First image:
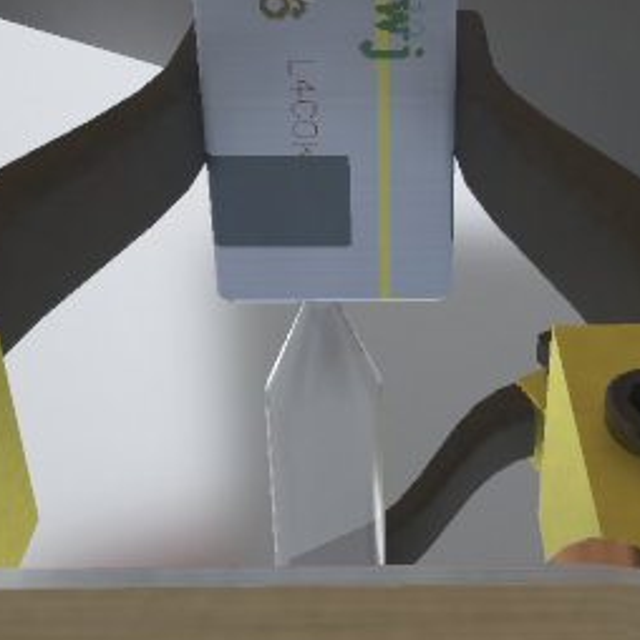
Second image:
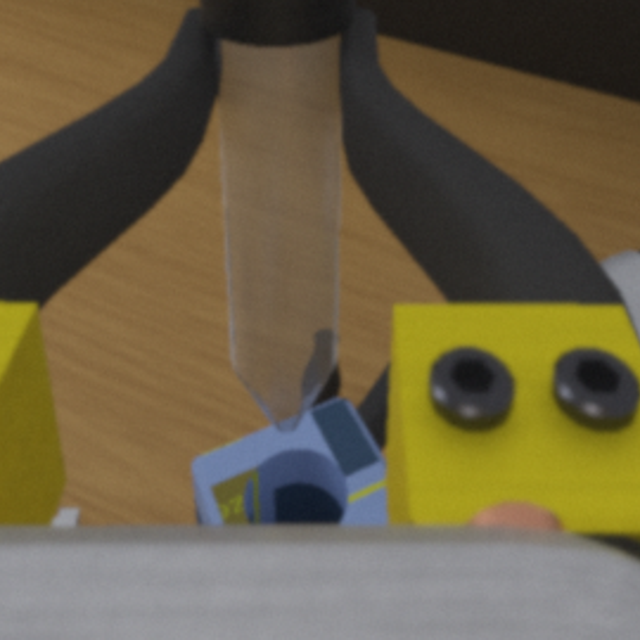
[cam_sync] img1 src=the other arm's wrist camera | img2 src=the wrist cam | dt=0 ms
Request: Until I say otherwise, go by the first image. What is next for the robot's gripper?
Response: Shift the grasped test tube 5.4 mm right. Then push it straight in.
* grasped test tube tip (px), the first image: (320, 299)
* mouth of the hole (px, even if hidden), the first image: (354, 227)
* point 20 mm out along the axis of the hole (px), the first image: (357, 338)
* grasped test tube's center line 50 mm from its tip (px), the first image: (330, 546)
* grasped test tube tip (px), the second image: (286, 421)
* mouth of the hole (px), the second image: (296, 495)
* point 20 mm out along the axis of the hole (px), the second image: (295, 414)
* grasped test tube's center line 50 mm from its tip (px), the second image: (281, 191)
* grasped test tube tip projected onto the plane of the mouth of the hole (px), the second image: (287, 469)
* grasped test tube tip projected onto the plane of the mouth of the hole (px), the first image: (317, 229)
